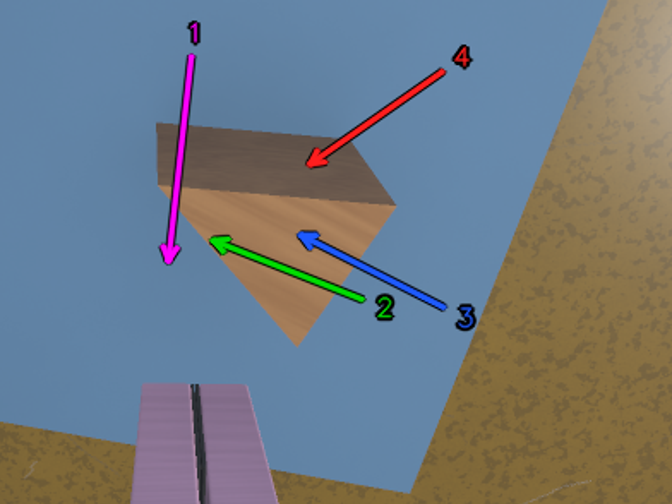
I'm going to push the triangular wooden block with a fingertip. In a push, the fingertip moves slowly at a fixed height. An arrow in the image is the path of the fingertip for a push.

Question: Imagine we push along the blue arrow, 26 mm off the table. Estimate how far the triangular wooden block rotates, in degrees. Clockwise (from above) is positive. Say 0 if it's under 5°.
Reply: 0
